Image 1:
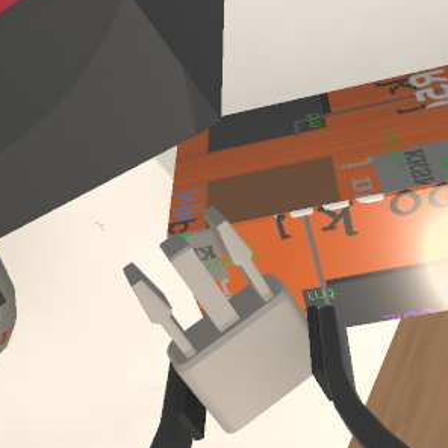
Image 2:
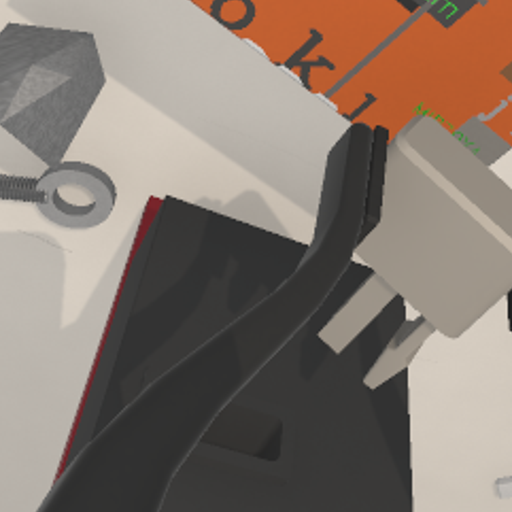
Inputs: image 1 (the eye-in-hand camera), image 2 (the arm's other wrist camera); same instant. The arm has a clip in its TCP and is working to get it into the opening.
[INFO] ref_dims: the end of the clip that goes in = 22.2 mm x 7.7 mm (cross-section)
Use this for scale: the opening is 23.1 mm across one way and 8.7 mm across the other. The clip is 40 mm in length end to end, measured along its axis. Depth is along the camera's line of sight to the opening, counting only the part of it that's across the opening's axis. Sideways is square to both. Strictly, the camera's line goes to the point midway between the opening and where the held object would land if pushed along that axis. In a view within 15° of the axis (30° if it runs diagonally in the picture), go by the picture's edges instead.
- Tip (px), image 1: [173, 244]
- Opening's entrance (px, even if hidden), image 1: [121, 114]
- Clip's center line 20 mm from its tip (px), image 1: [226, 320]
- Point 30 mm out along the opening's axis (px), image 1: [229, 243]
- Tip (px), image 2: [338, 331]
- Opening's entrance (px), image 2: [218, 422]
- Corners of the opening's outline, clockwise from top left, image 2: [158, 381], [283, 418], [279, 463], [146, 426]
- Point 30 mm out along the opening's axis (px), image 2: [292, 307]
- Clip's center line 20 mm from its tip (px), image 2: [402, 263]
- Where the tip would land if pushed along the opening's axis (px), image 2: [271, 428]
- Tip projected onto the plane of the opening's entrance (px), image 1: [73, 136]
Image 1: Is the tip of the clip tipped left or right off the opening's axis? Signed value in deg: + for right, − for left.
+7
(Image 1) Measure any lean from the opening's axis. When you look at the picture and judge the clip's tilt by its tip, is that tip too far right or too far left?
The tip is too far right.
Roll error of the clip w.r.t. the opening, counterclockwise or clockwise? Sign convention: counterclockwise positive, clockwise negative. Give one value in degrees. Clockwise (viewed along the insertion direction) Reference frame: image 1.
-27
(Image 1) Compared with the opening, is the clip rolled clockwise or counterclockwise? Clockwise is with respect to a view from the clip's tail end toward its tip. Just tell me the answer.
Clockwise
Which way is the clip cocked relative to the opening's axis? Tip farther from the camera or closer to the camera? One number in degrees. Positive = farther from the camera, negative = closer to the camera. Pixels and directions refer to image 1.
+5
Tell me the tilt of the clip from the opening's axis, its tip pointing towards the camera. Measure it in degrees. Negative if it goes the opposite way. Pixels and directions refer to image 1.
-5
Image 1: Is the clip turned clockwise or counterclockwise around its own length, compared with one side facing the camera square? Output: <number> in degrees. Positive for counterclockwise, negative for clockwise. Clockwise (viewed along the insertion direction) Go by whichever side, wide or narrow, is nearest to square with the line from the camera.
-1
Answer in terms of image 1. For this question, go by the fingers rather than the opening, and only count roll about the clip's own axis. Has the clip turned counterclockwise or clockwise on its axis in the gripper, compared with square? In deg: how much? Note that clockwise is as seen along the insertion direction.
26 degrees clockwise
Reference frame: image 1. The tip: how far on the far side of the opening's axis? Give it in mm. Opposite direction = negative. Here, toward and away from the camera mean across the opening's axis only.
+6.0
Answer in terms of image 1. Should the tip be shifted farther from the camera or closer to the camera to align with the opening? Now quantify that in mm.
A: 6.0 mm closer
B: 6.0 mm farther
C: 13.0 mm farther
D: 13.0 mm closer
A
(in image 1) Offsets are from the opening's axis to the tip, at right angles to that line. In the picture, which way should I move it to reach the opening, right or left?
right
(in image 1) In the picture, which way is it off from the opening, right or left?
left
